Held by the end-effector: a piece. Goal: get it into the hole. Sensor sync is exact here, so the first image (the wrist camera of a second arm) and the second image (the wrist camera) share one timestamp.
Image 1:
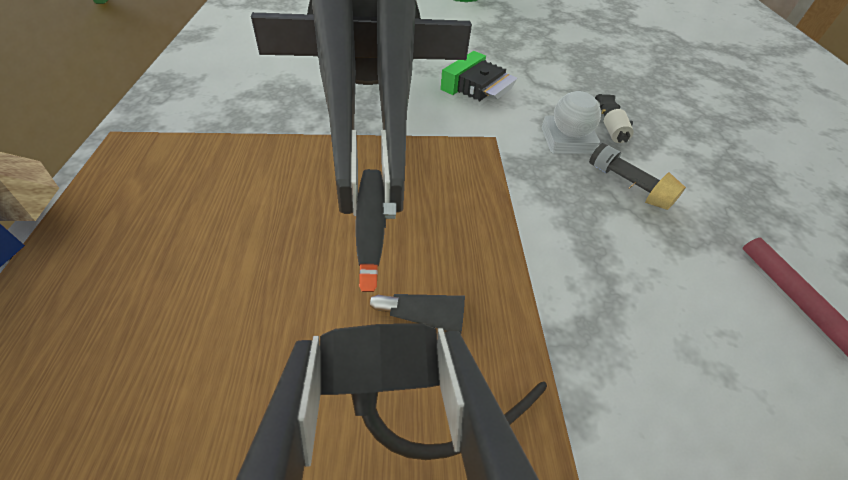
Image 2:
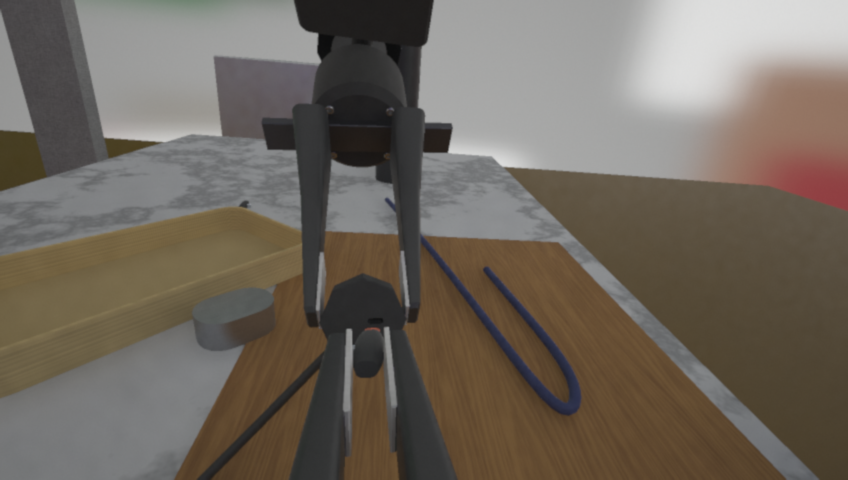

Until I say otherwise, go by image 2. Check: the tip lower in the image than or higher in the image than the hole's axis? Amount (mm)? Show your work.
Tip at (372, 329), hole at (375, 321)
Gap along the axis ≈ 11.8 mm
Pushed straight in, it lands at (371, 322)
Its miss has a component of 0.7 px down in the image
Scale that way ≈ 2.59 px/mm
Offset = 0.7 / 2.59 = 0.3 mm
Answer: Lower, 0.3 mm
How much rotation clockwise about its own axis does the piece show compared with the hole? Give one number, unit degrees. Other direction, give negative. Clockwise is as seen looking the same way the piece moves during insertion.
0
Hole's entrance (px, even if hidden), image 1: (363, 332)
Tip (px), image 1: (367, 291)
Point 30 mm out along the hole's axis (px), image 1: (361, 233)
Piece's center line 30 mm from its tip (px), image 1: (371, 199)
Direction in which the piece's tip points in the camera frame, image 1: [0.01, 0.94, -0.33]
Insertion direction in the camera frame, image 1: [0.07, 0.95, -0.32]
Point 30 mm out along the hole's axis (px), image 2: (378, 343)
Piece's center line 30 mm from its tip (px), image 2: (368, 357)
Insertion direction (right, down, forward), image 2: [-0.15, -0.03, 0.99]
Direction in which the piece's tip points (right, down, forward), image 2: [-0.09, -0.04, 1.00]
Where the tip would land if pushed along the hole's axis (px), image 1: (369, 331)
